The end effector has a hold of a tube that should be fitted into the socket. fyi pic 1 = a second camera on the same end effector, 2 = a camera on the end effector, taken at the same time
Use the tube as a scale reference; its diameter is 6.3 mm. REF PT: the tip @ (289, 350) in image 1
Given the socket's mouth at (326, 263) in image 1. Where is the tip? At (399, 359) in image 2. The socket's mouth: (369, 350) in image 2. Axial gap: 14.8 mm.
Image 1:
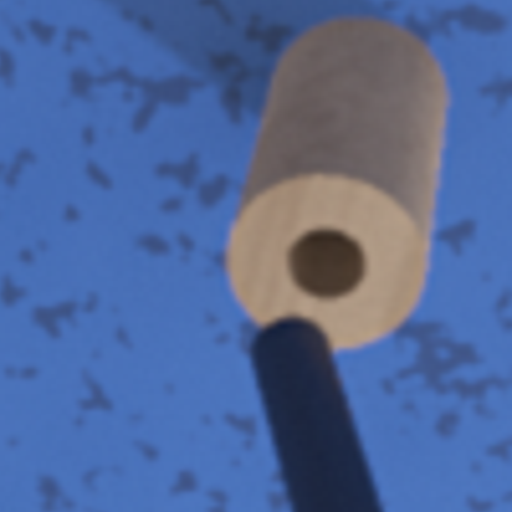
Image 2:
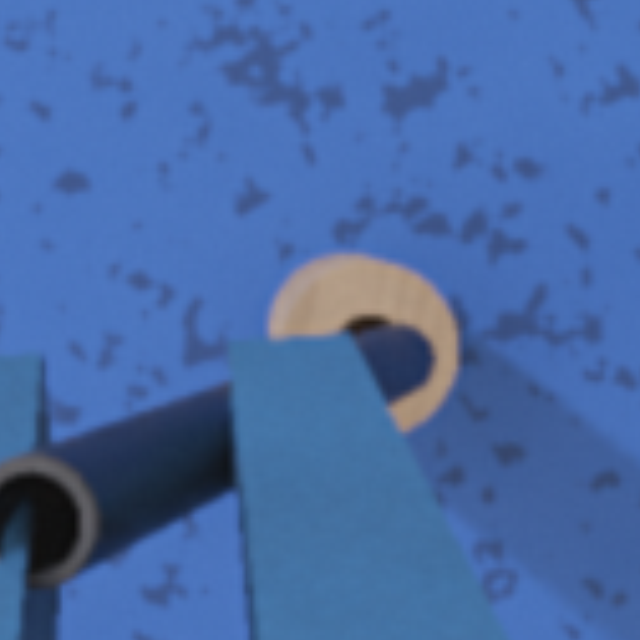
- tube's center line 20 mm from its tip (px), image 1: (329, 487)
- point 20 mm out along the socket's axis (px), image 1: (303, 385)
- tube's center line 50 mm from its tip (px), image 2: (281, 411)
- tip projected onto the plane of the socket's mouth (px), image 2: (386, 349)
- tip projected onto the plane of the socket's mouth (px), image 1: (307, 263)

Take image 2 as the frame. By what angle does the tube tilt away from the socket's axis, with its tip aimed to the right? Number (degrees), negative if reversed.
14

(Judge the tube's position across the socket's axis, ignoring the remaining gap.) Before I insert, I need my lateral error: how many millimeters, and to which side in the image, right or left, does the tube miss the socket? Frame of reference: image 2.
2 mm, right

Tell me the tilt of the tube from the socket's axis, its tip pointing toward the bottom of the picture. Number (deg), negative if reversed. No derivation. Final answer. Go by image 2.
-1

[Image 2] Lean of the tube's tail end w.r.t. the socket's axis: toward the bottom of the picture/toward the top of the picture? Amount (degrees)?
down, 1 degree

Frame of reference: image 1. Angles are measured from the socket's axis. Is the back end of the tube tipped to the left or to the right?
right
